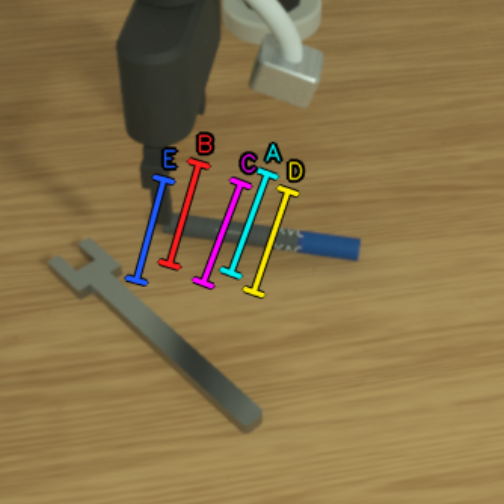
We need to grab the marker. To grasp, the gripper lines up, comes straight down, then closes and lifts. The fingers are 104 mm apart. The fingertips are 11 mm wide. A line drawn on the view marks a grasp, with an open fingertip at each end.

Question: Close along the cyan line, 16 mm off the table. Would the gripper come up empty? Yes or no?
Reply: Yes
